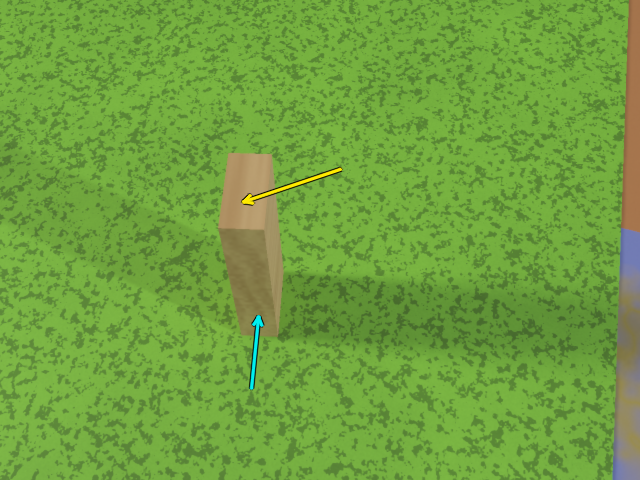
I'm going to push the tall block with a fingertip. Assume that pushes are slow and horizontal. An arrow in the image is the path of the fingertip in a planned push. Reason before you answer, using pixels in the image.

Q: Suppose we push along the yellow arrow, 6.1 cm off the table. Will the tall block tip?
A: Center of mass: (255, 252)
Path: (340, 169) to (243, 201)
The push is 6.1 cm up, and the edge of the base is 0.7 cm past the center of mass.
Tipping takes table friction over about 0.1, and most tables have more.
Answer: Yes
